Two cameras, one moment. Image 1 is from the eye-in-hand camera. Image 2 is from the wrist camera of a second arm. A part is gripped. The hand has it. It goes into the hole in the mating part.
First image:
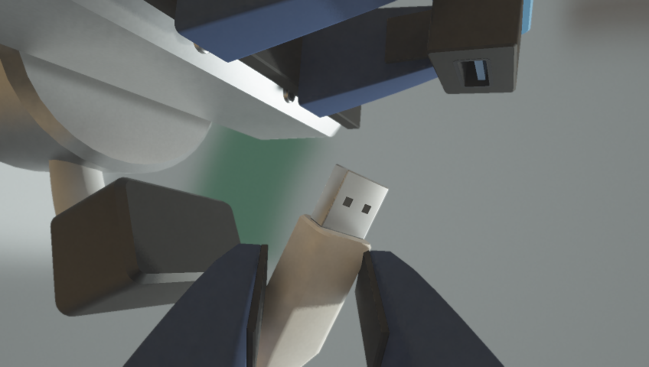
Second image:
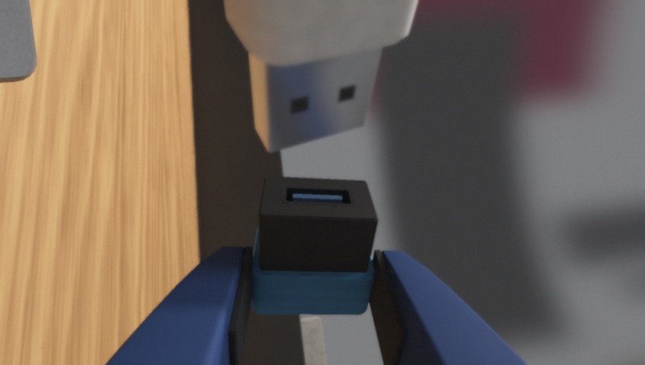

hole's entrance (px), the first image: [474, 74]
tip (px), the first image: [363, 176]
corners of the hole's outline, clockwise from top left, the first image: [457, 61], [486, 59], [489, 85], [464, 86]
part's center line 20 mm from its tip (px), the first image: [320, 264]
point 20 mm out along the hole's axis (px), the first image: [462, 179]
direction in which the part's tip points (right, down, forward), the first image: [0.43, -0.90, -0.08]
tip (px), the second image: [310, 127]
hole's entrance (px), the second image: [318, 195]
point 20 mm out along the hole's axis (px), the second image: [328, 93]
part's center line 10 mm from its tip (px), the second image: [317, 47]
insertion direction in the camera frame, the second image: [-0.09, 0.85, 0.51]
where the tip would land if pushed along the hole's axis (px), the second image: [300, 263]
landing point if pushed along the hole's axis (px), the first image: [376, 72]

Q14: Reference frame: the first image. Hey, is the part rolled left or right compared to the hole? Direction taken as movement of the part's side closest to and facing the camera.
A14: left

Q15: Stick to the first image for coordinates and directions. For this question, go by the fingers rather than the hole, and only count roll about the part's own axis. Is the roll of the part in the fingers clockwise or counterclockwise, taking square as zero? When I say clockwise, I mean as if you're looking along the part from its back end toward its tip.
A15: clockwise

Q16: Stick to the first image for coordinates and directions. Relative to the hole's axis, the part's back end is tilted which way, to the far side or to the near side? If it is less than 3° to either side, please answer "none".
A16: far side

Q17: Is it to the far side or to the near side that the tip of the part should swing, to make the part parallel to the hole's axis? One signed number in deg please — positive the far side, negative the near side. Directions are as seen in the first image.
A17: 4

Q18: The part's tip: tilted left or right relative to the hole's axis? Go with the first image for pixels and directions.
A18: right

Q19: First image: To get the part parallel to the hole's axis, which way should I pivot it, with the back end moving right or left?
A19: right

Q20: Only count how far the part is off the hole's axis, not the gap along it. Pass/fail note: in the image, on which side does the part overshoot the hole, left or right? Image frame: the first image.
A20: Left

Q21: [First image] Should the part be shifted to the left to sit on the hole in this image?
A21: No

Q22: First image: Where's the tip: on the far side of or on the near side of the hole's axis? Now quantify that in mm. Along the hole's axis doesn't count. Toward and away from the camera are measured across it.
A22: far side, 1.3 mm

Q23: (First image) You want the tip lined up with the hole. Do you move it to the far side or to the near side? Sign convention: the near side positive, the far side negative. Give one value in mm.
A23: 1.3

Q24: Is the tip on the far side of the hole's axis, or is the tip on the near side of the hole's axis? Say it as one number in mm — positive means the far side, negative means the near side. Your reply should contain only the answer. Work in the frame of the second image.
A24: -18.5

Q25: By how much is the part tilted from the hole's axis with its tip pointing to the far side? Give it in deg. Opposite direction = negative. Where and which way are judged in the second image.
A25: 20
